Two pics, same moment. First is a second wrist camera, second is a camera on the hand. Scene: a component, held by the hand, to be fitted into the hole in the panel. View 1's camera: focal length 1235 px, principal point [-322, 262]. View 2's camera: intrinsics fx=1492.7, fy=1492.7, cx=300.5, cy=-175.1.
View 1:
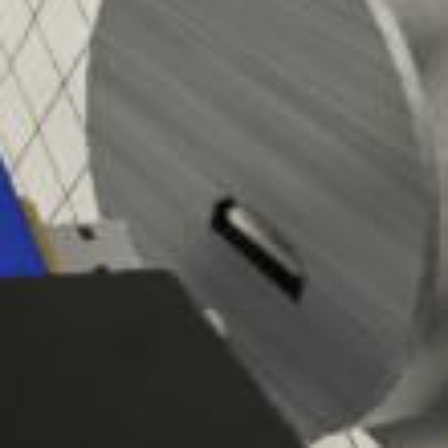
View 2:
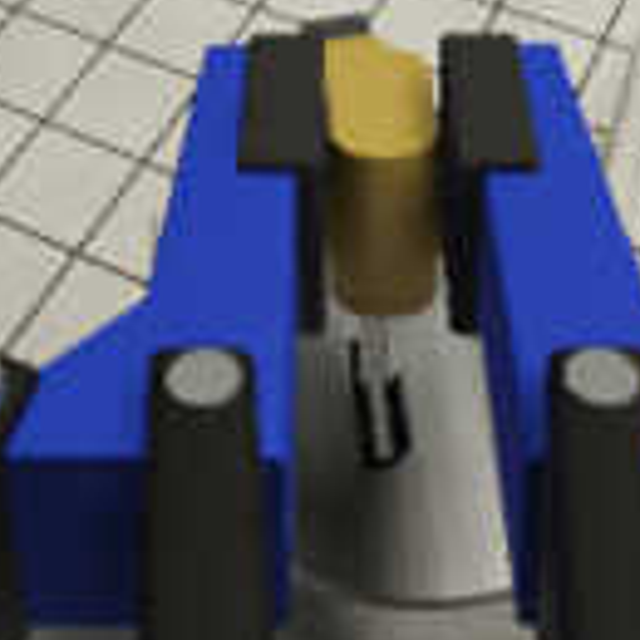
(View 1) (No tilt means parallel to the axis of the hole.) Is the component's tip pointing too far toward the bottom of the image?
Yes
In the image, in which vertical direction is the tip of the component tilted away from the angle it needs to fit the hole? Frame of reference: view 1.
Down
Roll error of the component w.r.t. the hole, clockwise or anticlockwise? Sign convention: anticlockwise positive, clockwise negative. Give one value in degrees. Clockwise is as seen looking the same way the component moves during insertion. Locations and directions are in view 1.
-5.2
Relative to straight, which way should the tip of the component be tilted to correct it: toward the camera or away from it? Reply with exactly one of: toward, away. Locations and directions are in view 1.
away
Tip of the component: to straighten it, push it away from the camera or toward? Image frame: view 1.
Away
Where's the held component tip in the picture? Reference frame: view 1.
[135, 268]
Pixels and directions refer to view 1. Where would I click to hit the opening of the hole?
[256, 243]
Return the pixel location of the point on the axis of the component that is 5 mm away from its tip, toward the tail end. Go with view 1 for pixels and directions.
[83, 271]
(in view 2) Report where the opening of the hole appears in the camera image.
[378, 401]
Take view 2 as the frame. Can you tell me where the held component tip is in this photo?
[381, 327]
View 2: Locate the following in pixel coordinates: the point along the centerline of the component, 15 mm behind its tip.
[382, 201]
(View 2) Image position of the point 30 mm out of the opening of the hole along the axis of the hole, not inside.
[385, 216]
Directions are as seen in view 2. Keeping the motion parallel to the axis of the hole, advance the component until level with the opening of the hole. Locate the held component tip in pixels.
[379, 401]
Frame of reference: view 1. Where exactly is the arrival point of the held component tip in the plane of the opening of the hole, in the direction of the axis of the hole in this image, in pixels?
[256, 242]
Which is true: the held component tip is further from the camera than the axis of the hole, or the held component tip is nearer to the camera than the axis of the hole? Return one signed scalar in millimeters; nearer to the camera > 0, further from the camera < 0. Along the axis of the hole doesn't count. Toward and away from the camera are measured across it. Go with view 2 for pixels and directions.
0
